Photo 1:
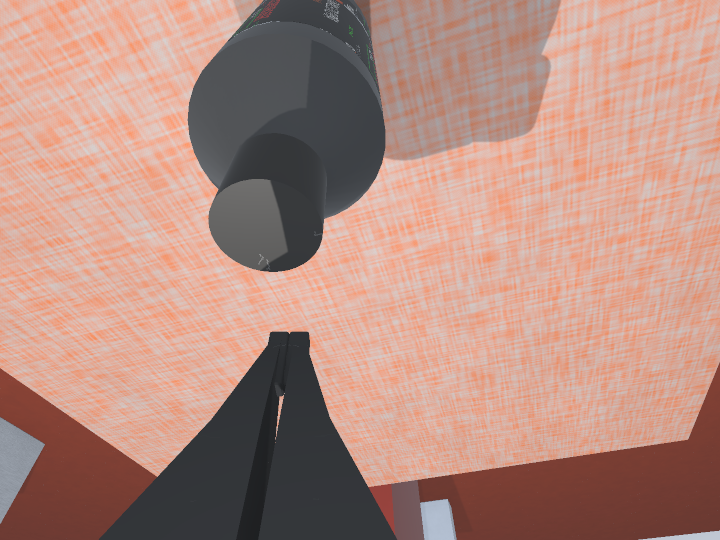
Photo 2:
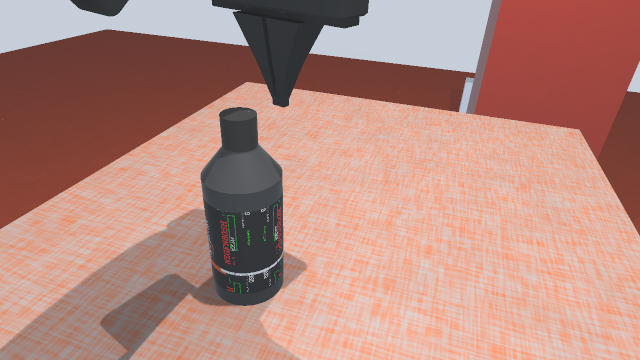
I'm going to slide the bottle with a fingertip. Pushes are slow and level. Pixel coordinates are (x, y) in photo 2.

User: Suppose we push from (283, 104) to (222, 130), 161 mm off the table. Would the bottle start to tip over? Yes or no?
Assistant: Yes
